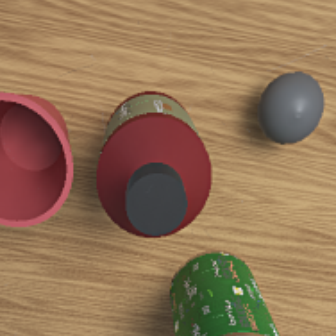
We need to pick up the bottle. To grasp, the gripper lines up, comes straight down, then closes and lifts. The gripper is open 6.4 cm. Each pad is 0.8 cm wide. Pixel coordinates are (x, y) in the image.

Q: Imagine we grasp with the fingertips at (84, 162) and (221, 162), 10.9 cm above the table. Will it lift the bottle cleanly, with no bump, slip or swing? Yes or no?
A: No
